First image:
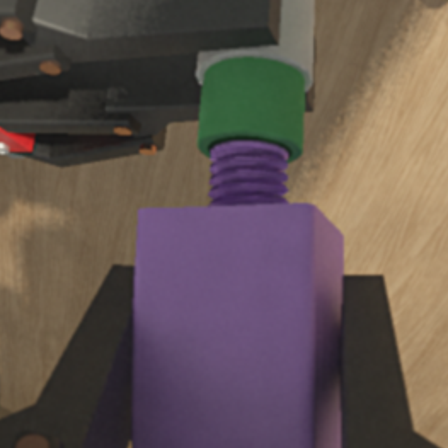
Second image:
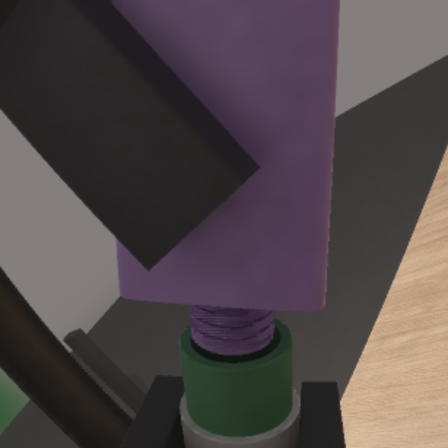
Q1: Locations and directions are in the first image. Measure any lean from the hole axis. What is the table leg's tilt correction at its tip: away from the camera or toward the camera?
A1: The tip needs 2° away from the camera.
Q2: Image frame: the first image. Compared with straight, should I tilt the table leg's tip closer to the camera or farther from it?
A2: Farther from the camera.
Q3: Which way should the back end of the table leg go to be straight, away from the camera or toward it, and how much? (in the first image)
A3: Toward the camera, 2 degrees.
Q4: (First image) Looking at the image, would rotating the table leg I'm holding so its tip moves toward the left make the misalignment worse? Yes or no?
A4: Yes
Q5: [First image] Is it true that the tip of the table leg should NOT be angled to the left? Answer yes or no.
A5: yes
